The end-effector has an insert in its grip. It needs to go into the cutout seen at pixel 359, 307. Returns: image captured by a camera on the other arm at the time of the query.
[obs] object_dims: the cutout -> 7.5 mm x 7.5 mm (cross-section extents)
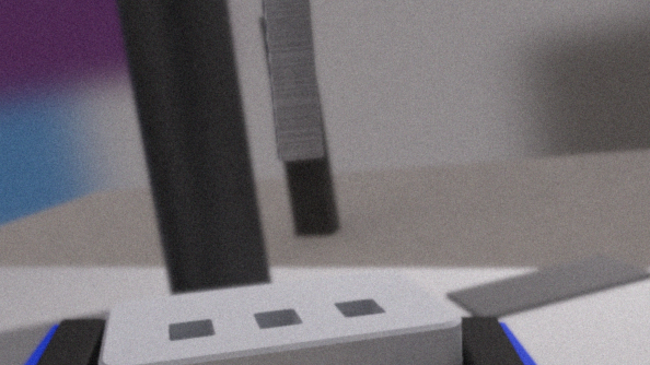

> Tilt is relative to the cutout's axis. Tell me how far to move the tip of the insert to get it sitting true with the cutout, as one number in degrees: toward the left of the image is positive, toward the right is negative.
2°
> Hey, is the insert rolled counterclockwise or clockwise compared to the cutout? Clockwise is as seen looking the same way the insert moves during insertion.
Clockwise
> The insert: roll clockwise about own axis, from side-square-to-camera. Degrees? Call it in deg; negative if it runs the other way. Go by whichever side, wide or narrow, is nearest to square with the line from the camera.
-4
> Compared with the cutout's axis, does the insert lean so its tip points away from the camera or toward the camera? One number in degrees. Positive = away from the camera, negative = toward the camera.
2
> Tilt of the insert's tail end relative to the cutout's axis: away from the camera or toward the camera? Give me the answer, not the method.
Toward
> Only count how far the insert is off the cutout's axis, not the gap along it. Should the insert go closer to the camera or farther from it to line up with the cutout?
Farther
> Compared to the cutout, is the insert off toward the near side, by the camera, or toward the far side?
Toward the near side, 6 mm.
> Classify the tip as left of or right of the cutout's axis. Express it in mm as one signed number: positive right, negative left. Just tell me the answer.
-9
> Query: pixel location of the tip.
[299, 156]
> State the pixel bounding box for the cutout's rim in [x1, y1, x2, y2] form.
[332, 298, 387, 318]
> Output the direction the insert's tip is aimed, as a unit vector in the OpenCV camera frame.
[0.10, 0.98, 0.14]
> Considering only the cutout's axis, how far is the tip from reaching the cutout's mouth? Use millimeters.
28 mm
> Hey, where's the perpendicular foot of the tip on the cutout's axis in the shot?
[352, 149]
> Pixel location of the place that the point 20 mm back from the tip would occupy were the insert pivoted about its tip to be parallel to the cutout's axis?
[293, 32]
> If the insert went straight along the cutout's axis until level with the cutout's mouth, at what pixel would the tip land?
[308, 321]
